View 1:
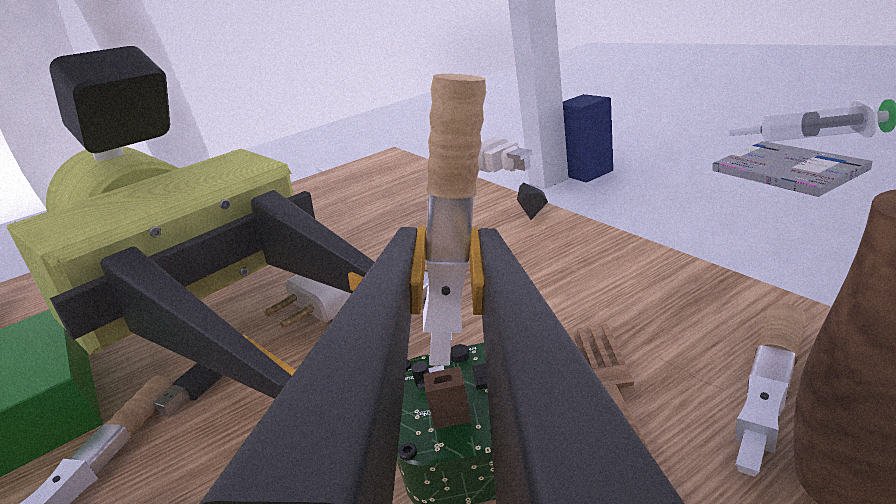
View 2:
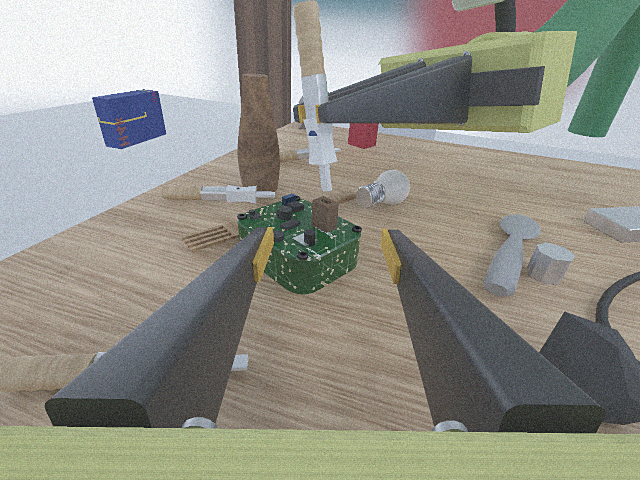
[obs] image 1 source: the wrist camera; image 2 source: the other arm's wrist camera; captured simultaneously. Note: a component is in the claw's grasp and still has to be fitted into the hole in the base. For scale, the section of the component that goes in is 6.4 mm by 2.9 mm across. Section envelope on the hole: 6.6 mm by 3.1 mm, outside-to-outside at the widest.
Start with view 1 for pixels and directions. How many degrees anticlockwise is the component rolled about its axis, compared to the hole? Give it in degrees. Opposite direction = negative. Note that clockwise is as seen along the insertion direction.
-3

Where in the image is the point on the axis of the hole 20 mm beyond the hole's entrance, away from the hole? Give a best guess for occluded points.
[431, 328]

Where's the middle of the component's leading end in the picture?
[439, 362]

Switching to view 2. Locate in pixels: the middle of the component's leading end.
[326, 190]

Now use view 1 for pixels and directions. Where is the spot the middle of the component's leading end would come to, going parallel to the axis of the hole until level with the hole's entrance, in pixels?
[443, 379]

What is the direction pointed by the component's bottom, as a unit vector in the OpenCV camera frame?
[-0.06, 0.89, 0.45]

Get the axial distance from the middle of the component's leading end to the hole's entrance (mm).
7 mm

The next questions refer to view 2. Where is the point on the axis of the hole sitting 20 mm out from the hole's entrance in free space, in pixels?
[327, 167]

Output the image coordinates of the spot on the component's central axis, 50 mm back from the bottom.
[315, 91]

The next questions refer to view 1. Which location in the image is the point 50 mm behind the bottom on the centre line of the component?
[449, 215]

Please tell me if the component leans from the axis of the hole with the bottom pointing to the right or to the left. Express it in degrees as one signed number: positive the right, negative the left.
-14

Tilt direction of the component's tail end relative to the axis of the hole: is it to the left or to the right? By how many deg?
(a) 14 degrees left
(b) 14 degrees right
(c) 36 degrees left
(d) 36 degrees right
b

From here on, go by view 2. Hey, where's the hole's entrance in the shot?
[325, 201]

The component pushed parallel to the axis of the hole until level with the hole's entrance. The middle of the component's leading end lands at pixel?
[325, 201]

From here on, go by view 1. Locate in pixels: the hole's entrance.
[443, 379]
